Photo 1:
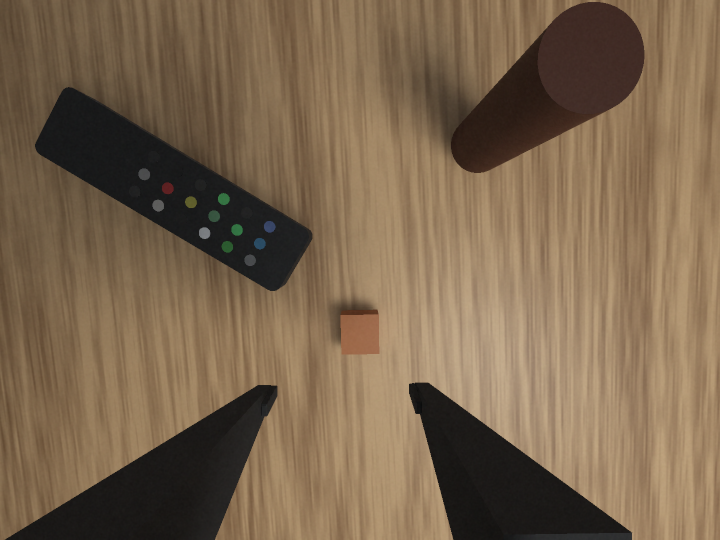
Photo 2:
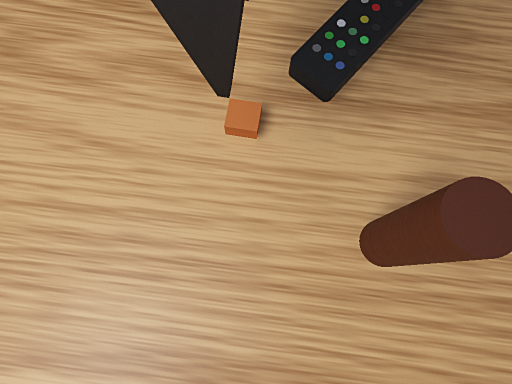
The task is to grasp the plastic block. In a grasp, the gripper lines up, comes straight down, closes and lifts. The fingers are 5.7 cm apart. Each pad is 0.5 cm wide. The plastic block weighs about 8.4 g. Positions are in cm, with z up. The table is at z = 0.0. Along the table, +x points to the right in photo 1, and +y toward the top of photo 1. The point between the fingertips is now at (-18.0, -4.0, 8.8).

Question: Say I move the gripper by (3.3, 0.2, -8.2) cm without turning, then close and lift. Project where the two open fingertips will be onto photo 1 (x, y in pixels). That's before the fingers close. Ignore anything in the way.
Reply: (356, 334) and (442, 333)

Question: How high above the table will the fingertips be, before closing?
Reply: 0.6 cm

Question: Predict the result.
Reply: A finger hits the plastic block on the way in.

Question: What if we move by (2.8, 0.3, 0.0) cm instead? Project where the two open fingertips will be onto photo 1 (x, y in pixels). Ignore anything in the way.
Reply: (341, 383) and (472, 381)

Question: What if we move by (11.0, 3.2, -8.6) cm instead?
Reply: (471, 288) and (557, 287)

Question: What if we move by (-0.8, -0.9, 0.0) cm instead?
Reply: (258, 410) and (389, 408)

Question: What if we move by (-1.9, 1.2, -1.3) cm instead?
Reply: (242, 354) and (364, 352)

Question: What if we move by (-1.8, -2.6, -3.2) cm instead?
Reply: (257, 411) and (365, 410)

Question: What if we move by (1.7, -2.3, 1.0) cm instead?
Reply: (315, 455) and (454, 453)

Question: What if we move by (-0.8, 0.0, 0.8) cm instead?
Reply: (253, 399) and (391, 396)
